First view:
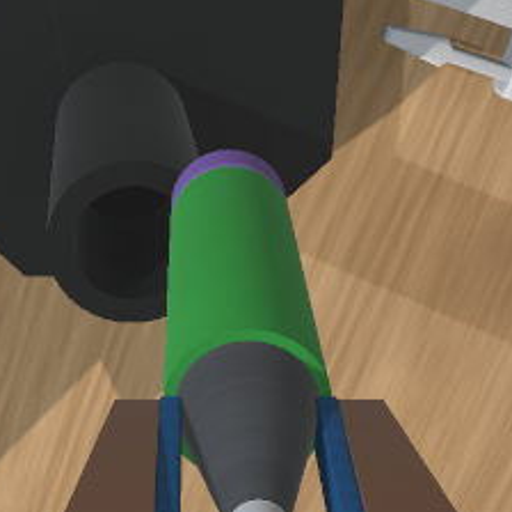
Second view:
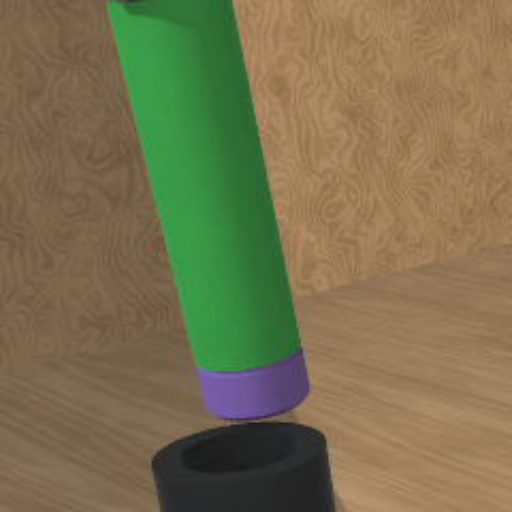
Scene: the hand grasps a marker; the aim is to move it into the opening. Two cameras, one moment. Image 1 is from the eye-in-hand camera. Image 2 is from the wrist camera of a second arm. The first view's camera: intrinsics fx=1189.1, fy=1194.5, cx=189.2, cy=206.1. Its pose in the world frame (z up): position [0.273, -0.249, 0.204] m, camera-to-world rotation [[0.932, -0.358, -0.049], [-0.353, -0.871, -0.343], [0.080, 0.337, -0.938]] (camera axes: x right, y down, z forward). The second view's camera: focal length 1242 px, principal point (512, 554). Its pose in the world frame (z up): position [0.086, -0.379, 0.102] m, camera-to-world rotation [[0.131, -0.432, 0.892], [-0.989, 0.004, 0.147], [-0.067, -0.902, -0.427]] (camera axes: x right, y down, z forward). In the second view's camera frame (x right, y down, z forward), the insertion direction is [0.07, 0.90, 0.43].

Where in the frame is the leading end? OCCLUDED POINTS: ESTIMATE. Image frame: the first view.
(228, 202)

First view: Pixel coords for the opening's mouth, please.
(133, 243)

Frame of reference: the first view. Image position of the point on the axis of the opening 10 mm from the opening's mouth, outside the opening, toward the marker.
(136, 269)

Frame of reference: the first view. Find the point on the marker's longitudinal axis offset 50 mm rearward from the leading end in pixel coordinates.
(243, 358)

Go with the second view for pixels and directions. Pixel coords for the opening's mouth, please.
(239, 450)

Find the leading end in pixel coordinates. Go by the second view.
(259, 402)

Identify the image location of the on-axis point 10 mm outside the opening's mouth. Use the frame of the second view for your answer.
(228, 386)

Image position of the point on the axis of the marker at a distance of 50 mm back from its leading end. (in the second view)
(185, 73)

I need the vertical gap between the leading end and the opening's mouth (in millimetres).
2 mm

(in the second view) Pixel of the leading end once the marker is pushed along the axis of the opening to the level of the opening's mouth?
(261, 416)

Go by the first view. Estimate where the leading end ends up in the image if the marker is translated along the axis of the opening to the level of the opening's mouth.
(226, 197)

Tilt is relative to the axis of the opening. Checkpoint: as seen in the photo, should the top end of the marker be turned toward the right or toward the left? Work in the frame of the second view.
right

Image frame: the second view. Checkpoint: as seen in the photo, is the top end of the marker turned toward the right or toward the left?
left

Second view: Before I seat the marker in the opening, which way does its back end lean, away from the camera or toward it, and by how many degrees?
Toward the camera, by 3 degrees.

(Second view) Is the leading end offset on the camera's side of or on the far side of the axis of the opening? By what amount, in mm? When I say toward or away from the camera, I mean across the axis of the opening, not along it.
Far side, 15 mm

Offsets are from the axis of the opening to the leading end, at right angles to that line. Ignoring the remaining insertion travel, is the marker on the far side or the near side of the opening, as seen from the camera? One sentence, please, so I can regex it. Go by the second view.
It is on the far side.
